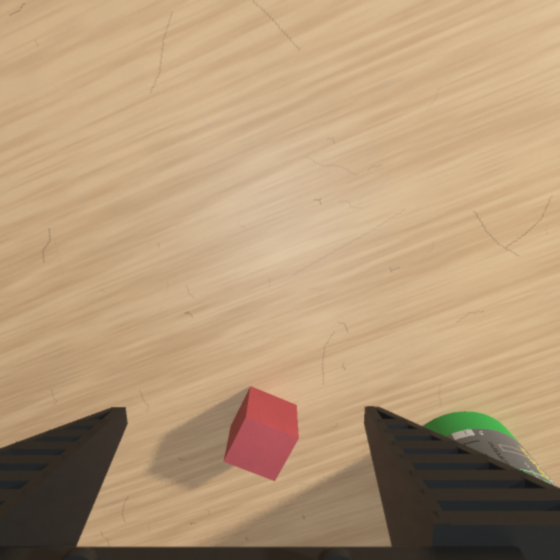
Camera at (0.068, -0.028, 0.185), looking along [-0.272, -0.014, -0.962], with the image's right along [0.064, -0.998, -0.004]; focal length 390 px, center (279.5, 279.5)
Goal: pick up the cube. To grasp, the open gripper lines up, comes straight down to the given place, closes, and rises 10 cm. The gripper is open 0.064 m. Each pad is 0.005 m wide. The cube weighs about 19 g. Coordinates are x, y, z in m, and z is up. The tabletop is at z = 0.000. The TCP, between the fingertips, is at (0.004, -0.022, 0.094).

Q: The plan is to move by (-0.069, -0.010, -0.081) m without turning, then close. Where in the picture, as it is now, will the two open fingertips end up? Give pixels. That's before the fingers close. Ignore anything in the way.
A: (212, 436) and (335, 436)

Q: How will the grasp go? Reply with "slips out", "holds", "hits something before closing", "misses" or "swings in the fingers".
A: holds
